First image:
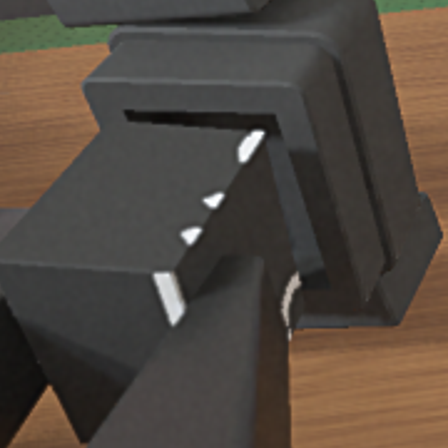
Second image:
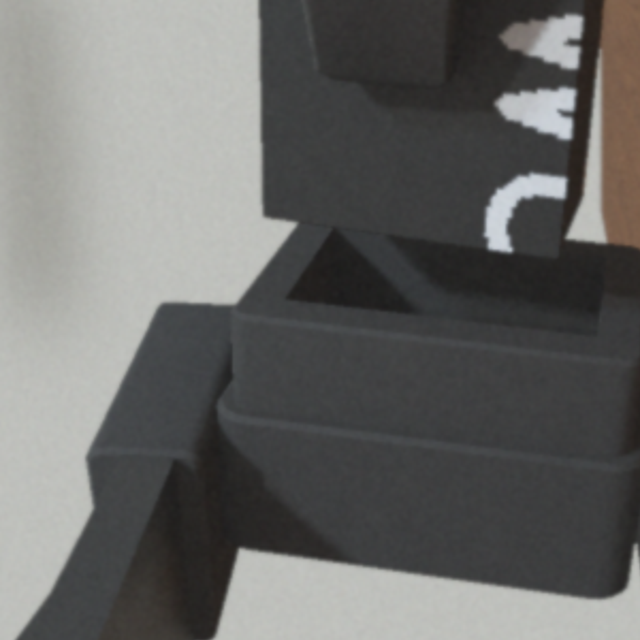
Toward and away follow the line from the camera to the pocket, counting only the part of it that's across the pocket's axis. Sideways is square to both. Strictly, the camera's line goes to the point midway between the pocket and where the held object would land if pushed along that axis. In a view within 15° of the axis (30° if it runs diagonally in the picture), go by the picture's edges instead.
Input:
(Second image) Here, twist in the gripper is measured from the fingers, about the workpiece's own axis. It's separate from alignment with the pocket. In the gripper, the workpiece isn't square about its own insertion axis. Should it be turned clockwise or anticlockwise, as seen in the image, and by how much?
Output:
anticlockwise, 4°
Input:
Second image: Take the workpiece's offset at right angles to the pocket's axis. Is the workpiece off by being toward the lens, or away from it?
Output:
Away from the lens, 1.4 mm.
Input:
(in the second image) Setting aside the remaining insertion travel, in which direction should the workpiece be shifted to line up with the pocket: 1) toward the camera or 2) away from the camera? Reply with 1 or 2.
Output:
1
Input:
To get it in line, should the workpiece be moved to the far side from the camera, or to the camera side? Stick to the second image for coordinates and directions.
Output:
To the camera side, 1.4 mm.
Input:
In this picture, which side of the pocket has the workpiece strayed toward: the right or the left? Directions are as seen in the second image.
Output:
It has strayed toward the left.
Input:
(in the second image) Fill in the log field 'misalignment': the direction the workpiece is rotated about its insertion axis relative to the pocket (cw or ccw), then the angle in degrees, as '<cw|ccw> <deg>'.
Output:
cw 4
